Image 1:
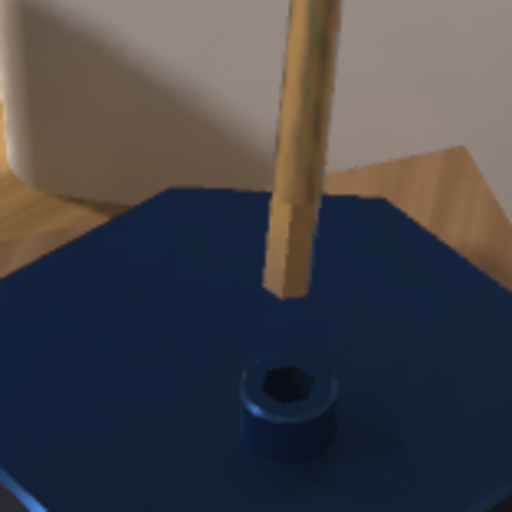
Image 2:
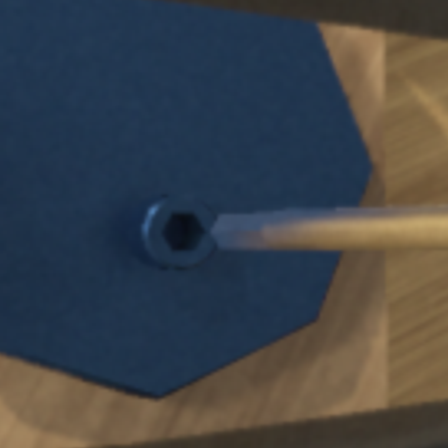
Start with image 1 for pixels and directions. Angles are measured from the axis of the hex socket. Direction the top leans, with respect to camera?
Away from the camera.
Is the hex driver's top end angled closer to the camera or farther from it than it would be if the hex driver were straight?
It's angled farther from the camera.
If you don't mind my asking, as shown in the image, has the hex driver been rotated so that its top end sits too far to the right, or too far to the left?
Its top end sits 5° too far to the right.
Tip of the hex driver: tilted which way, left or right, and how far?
5° to the left
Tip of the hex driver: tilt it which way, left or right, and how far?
5° to the right
